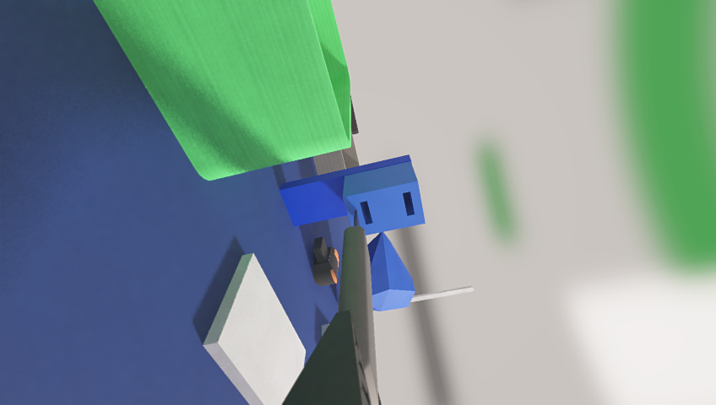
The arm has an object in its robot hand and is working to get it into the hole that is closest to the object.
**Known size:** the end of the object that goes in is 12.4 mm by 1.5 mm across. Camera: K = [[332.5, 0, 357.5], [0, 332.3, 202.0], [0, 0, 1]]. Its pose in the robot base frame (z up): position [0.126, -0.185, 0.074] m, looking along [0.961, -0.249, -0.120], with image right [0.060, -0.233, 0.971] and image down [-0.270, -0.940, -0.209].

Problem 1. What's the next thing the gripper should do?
Swing the object's tail end 6° further from the camera, pivoting on its tip. Turn it 5° anticlockwise, as seen from its tail end. Shift the object 5.2 mm to the right and 1.3 mm nearer to the camera. Then push it straight in.

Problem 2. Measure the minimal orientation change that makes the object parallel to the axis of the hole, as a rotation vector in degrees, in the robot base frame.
[0, -2, 6]

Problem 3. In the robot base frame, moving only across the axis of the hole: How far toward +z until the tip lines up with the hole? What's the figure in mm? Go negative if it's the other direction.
5.3

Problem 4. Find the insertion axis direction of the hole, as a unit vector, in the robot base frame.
[0.97, 0.23, 0.00]

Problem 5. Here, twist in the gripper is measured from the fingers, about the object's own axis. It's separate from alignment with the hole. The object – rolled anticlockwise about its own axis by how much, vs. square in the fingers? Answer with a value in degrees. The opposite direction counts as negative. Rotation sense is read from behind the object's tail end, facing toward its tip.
-6
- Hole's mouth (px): (366, 213)
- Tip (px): (357, 215)
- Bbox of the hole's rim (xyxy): [359, 200, 373, 224]
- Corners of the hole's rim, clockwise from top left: (359, 202), (367, 200), (373, 223), (365, 224)
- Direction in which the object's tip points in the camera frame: [0.00, -0.38, 0.92]
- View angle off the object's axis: 25°
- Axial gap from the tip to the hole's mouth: 0.6 mm
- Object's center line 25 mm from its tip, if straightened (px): (357, 240)
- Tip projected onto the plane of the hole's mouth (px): (357, 215)
